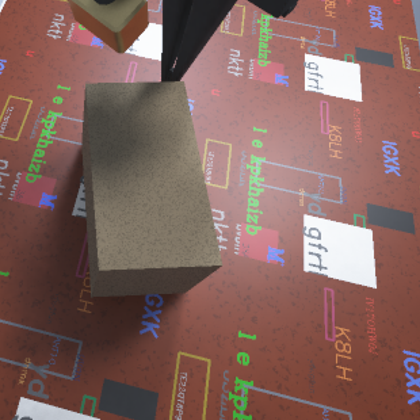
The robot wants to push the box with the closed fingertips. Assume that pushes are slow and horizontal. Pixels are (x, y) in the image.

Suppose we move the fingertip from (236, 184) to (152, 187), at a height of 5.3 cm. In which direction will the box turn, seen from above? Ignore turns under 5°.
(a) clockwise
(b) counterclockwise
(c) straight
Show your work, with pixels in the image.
In the image, it goes mostly left.
The center of mass is at (136, 191). Projected to the push's height, it's at (138, 185).
The push's line passes through the center of mass.
Pushing left, through the center of mass, slides it with almost no turn.
Answer: c
